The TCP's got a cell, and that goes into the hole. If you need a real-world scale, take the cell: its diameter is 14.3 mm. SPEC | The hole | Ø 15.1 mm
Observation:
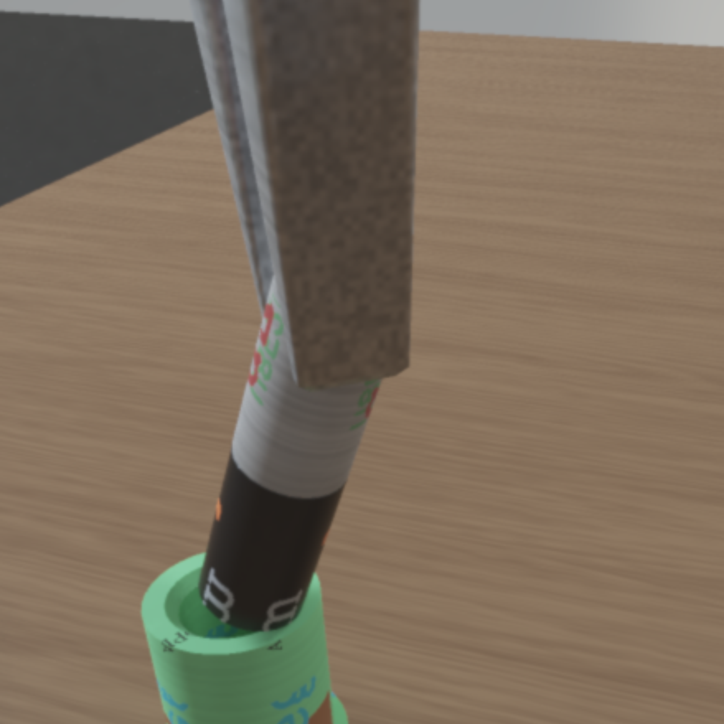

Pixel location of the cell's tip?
(251, 592)
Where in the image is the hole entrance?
(232, 596)
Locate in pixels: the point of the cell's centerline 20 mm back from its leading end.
(283, 485)
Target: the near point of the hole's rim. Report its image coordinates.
(236, 629)
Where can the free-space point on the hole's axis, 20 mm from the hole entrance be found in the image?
(211, 472)
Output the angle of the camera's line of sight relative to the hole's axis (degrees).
53.7
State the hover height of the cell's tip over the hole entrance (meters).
0.0025
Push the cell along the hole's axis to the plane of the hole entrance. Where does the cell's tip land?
(253, 607)
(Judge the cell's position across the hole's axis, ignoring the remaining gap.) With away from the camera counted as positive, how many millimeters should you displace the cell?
3.2 mm
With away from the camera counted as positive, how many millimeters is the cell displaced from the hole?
-3.2 mm
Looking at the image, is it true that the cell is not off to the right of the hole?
No
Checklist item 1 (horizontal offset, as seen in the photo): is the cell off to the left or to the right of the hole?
Right
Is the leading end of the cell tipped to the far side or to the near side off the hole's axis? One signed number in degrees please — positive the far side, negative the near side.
+13.2
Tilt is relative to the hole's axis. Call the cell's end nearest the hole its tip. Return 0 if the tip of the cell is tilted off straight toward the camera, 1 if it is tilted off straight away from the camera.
1
